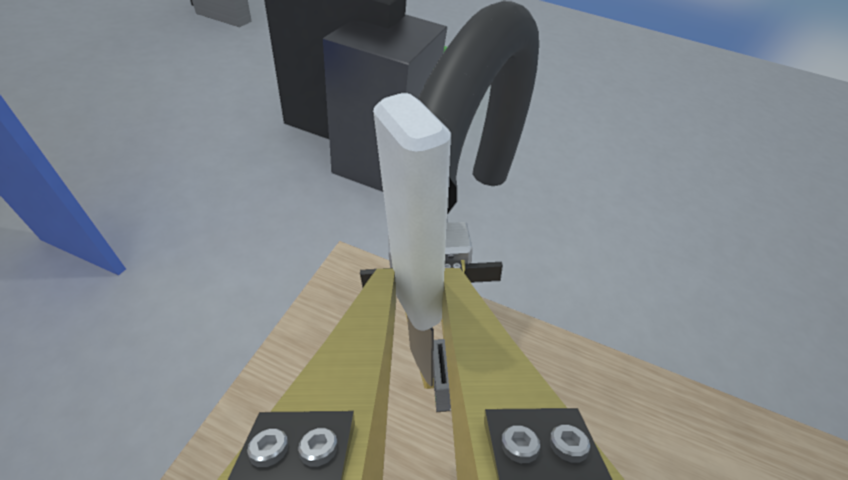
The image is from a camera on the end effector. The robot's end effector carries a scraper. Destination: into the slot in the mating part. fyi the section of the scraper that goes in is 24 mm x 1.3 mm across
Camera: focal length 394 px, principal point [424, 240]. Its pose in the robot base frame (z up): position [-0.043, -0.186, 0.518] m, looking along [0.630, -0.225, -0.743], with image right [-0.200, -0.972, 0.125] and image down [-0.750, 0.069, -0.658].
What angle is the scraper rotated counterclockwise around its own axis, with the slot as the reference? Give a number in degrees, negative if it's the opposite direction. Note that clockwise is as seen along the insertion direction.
+24

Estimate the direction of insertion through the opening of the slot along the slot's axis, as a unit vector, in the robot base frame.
[0.00, -0.15, -0.99]

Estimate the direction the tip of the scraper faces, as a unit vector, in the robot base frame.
[0.00, -0.14, -0.99]

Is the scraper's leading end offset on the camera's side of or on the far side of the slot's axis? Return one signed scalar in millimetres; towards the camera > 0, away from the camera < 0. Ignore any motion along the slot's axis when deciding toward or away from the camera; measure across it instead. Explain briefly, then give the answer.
Tip at [421, 372], slot at [441, 362]
Gap along the axis ≈ 26.9 mm
Pushed straight in, it lands at [422, 389]
Its miss has a component of 26.6 px towards the camera
Scale that way ≈ 1.61 px/mm
Offset = 26.6 / 1.61 = 16.5 mm
Answer: +16.5

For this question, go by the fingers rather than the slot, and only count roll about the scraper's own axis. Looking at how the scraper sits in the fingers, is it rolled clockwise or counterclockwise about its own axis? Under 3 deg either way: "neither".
Counterclockwise

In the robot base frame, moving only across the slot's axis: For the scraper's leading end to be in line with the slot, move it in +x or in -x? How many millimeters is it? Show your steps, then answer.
Move right ≈ 12.0 mm, along [-0.21, -0.97, 0.14]
Move away from the camera ≈ 16.5 mm, along [0.98, -0.20, 0.03]
x: 12.0 × -0.21 + 16.5 × 0.98 = 13.6 mm
Answer: +x, 13.6 mm

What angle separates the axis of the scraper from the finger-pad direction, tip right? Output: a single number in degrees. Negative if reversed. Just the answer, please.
+1
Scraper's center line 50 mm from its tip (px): [419, 329]
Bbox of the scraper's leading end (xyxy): [416, 363, 426, 381]
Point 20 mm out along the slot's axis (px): [442, 349]
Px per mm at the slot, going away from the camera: 1.5
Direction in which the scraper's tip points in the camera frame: [0.01, 0.64, 0.77]
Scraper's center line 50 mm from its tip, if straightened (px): [418, 329]
